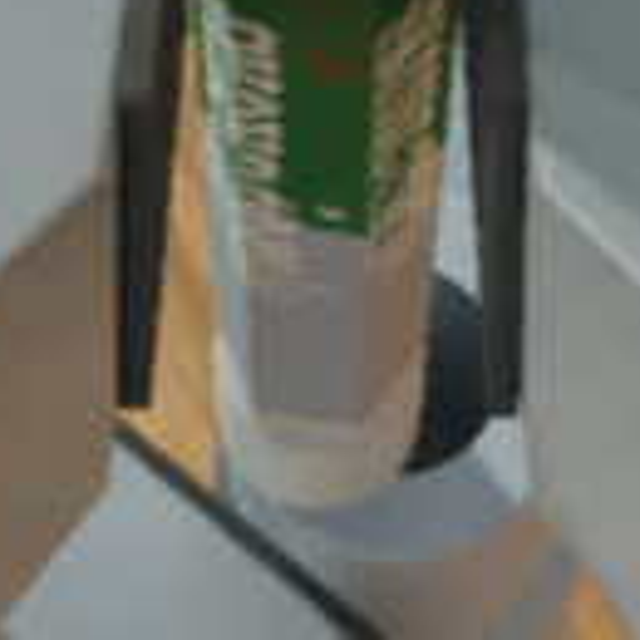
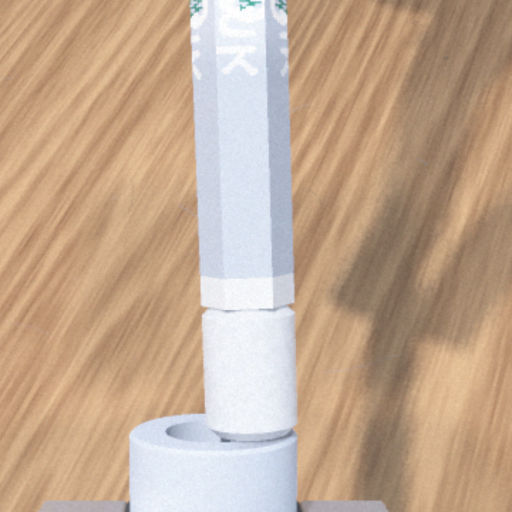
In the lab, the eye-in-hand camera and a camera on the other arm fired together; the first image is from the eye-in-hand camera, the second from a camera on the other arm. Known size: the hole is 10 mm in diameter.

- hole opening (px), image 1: [397, 367]
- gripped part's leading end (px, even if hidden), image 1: [319, 411]
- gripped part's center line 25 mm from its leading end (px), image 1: [320, 271]
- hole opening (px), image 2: [213, 430]
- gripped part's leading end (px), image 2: [251, 432]
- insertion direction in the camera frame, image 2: [0.00, 0.99, 0.15]
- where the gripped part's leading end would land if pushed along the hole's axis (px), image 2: [251, 434]
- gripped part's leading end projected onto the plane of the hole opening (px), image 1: [319, 413]
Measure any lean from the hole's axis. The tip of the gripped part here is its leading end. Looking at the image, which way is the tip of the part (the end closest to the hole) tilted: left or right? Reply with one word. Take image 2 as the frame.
right
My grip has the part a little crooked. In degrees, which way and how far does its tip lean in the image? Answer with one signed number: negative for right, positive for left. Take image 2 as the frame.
-2°
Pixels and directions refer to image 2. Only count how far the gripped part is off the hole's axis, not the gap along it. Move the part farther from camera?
Yes
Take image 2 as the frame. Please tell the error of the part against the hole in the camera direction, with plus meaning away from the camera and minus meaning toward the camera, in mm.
-1.5 mm
